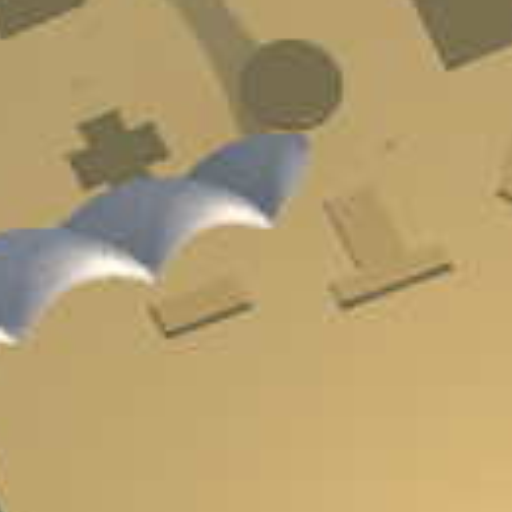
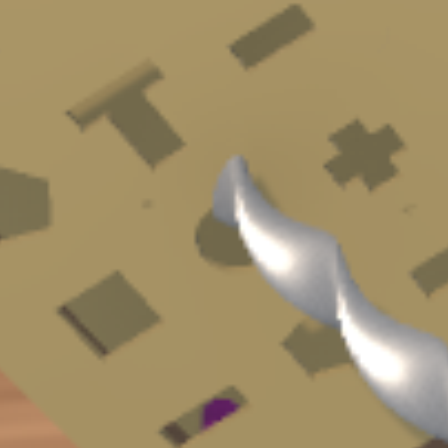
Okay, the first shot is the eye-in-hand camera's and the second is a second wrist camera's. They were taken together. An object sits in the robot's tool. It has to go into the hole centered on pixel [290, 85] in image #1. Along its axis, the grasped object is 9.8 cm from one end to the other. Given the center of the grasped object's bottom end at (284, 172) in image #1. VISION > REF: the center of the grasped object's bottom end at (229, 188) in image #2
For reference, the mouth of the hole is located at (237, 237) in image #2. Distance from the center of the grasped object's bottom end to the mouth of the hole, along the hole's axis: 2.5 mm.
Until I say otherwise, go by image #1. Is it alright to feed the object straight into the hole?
Not yet. Swing the object's rear end 26.6 deg to the right and 14.5 deg further from the camera, pivoting on its leading end. Shift the object 1 mm to the right and 7 mm nearer to the camera. Then guide it straight in.
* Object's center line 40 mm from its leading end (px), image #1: (50, 269)
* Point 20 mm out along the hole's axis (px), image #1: (296, 183)
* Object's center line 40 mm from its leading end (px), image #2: (431, 389)
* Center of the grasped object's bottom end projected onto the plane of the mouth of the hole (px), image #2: (229, 178)
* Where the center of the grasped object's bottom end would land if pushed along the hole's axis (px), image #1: (283, 160)
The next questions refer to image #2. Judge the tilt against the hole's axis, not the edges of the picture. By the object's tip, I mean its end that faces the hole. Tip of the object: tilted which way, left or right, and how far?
29.5° to the left
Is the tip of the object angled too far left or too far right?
Too far left
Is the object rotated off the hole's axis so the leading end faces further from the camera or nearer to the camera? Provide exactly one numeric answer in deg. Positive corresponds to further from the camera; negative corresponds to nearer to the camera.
-5.9
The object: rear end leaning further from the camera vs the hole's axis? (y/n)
Yes
